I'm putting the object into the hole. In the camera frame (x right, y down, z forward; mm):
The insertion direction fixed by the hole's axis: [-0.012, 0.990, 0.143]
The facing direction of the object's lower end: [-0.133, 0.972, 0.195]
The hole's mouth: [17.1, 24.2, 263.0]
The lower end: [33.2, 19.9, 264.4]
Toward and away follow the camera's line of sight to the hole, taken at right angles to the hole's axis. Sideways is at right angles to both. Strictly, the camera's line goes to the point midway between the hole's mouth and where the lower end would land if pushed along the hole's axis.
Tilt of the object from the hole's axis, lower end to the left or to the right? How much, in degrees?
left, 7°
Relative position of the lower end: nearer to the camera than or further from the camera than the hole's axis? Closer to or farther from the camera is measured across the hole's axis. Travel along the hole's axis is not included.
further
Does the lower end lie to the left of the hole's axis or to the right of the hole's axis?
right
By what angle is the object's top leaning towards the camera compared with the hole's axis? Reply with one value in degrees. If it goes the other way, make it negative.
2
